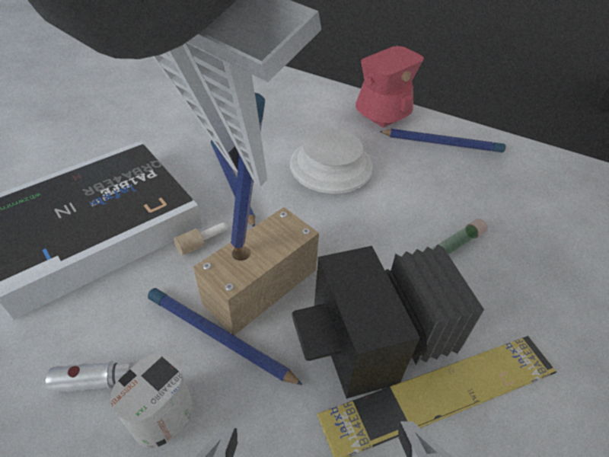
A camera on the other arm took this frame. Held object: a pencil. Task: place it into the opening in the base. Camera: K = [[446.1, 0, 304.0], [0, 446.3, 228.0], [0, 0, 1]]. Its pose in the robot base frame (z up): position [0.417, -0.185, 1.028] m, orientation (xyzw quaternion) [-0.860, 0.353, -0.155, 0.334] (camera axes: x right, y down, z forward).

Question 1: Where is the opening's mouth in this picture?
x=241, y=253
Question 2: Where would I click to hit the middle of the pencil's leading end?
x=236, y=252
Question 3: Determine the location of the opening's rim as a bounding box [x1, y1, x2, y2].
[231, 246, 250, 260]
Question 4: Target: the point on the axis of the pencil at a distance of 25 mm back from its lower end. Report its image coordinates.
x=239, y=226
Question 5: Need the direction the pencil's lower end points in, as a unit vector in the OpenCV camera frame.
[-0.18, 0.58, 0.79]
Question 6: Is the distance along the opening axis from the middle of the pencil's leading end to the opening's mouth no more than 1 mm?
yes
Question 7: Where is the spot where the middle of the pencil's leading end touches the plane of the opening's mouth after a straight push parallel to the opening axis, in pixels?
x=236, y=252
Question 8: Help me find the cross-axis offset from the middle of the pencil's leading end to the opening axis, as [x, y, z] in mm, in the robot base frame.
[1.3, -2.3, 0.0]
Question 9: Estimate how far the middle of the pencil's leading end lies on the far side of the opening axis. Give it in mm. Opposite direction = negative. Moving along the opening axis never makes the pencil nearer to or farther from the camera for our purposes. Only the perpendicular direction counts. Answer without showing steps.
1
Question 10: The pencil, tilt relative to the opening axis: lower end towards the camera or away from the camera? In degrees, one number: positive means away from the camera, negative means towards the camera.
8
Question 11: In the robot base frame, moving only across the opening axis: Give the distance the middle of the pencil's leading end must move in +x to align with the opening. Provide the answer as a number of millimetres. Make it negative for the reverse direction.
1
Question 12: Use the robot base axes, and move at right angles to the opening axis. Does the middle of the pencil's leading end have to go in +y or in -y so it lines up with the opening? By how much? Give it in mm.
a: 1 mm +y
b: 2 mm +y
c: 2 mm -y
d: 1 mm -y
c
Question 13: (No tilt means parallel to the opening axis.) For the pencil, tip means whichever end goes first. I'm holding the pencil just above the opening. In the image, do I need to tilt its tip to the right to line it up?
Yes
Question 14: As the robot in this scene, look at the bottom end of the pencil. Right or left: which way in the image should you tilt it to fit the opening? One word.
right
